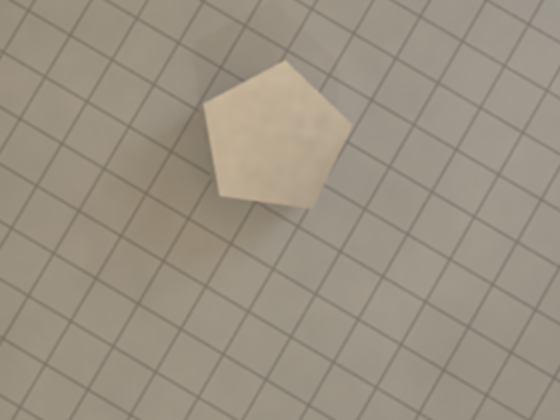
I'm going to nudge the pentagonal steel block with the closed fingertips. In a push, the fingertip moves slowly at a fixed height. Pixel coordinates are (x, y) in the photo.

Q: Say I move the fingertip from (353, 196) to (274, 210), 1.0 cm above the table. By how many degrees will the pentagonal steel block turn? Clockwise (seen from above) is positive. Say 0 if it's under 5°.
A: 25
